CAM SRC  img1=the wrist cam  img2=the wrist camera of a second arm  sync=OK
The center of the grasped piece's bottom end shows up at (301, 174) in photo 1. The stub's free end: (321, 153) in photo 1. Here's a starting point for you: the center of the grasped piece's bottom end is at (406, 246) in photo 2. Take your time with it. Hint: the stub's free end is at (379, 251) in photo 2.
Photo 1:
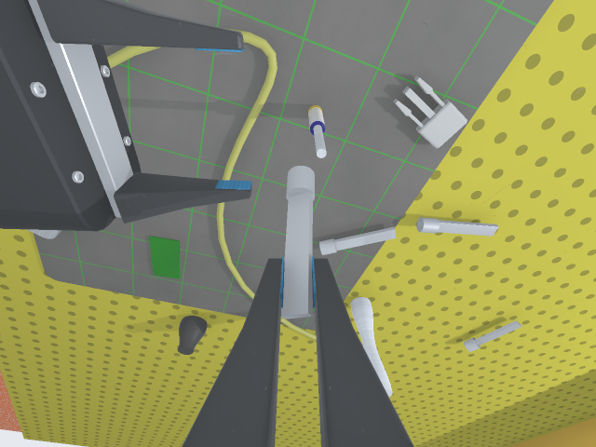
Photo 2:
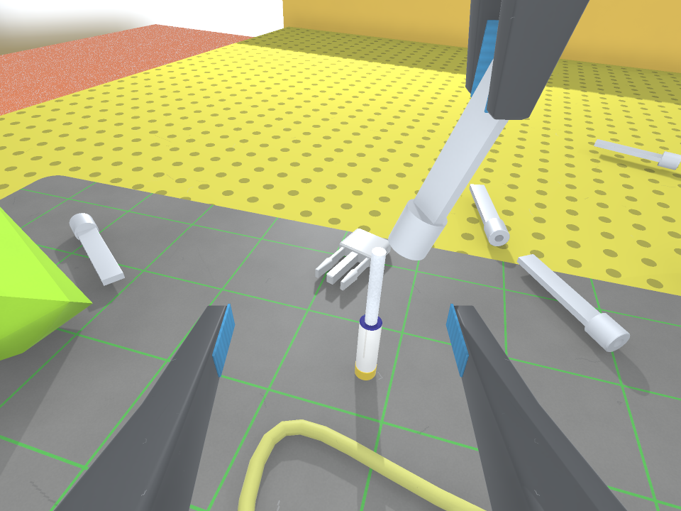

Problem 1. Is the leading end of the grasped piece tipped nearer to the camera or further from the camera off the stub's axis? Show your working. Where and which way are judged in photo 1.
If it were straight, the grasped piece would be seen about 28° from end-on
It's seen about 46° from end-on
Its rear end leans 46 - 28 = 18° further from the camera, so its leading end points nearer to the camera
=> Nearer

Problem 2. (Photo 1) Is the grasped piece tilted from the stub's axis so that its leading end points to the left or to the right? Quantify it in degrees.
4° right

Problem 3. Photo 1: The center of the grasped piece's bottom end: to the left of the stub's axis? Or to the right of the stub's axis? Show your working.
Leading end at (301, 174), stub at (321, 153)
Gap along the axis ≈ 9.9 mm
Pushed straight on, it lands at (300, 165)
Its miss has a component of 21.5 px to the left
Scale that way ≈ 1.96 px/mm
Offset = 21.5 / 1.96 = 11.0 mm
=> Left

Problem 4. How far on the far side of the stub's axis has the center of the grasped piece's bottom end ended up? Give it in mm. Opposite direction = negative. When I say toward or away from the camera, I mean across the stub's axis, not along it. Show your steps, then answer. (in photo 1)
Photo 1: leading end at (301, 174), stub at (321, 153)
Photo 2: leading end at (406, 246), stub at (379, 251)
Let g be the gap along the axis, d the offset away from photo 1's camera, and s the offset to the right in photo 1
s ≈ -11.0 mm
In photo 1 it looks 8.3 mm out along the axis: 0.41 g + 0.91 d + 0.08 s = 8.3
In photo 2 it looks 2.5 mm out along the axis: 0.8 g + 0.17 d + 0.58 s = 2.5
Solving: g = 9.9 mm, d = 5.6 mm
=> +5.6
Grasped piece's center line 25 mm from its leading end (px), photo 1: (299, 216)
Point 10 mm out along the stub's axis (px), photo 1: (322, 162)
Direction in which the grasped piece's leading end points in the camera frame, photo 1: [0.03, -0.83, 0.56]
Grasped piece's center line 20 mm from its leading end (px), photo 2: (437, 195)
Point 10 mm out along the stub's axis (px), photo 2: (381, 228)
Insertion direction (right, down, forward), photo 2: [-0.03, 0.79, 0.62]
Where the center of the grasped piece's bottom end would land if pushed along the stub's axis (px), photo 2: (402, 270)

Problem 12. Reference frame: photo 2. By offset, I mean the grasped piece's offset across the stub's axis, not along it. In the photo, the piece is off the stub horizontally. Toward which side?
The right side

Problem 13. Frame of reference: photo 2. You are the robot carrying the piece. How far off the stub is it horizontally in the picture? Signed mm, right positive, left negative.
+8.9 mm
